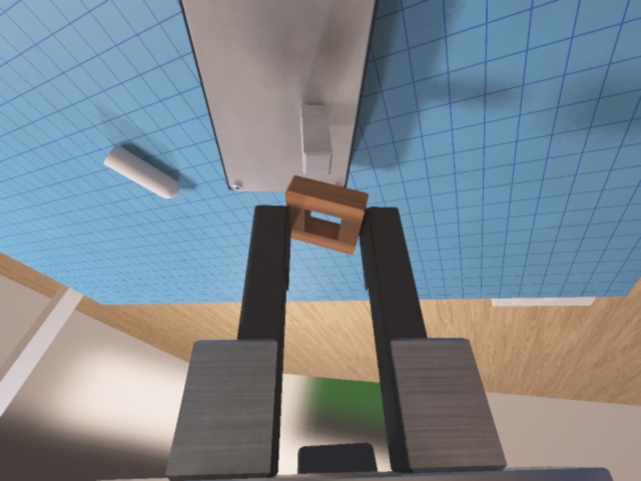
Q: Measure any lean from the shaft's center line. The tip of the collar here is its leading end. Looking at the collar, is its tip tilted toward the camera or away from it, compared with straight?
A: away

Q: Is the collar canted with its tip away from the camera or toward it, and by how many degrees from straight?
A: Tip away from the camera, 2°

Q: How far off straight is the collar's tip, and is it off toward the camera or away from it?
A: 2°, away from the camera

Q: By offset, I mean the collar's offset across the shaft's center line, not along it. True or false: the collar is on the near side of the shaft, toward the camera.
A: False

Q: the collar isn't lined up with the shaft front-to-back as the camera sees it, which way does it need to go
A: forward, toward the camera

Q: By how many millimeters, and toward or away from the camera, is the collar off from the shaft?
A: 1.8 mm away from the camera.

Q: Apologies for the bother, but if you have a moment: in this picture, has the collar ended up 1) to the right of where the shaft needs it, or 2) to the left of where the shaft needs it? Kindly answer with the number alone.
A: 1

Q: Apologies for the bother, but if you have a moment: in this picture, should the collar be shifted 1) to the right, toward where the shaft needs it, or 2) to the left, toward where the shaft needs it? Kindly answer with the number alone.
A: 2

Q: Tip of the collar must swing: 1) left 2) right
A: 1

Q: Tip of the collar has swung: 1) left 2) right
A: 2
